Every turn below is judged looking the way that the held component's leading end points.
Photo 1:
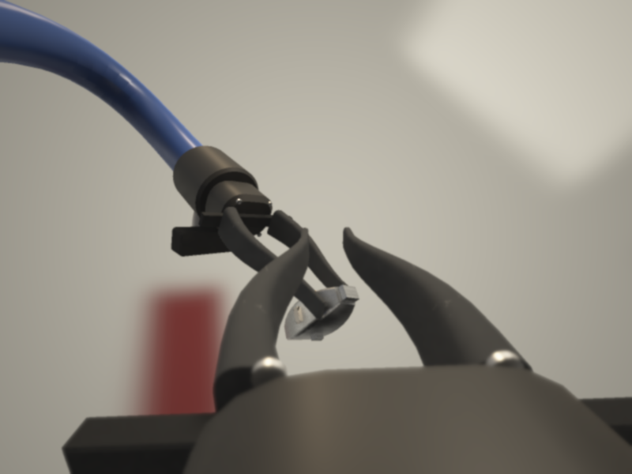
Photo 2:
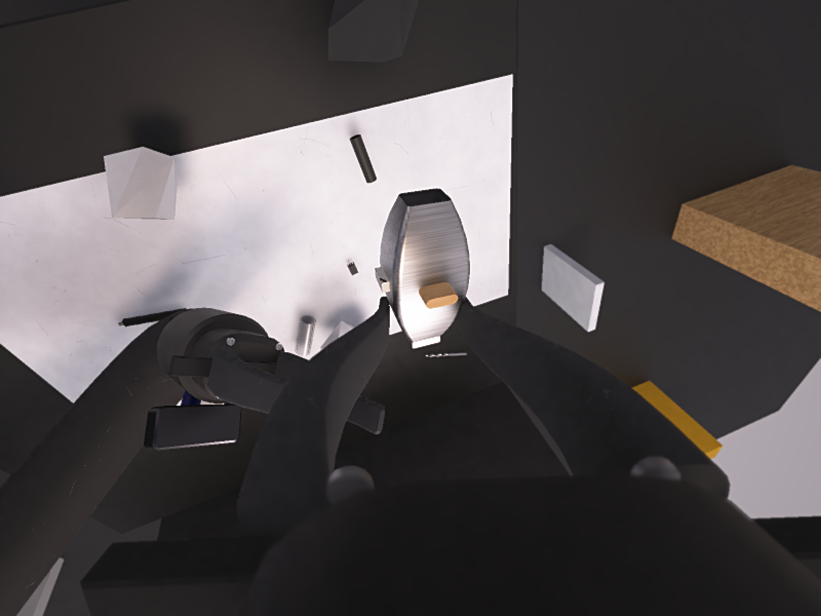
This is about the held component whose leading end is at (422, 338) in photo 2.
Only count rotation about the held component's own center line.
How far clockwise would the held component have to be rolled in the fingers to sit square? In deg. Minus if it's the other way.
+16
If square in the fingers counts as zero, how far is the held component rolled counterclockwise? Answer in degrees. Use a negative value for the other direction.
+16
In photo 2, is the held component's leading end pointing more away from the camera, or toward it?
away
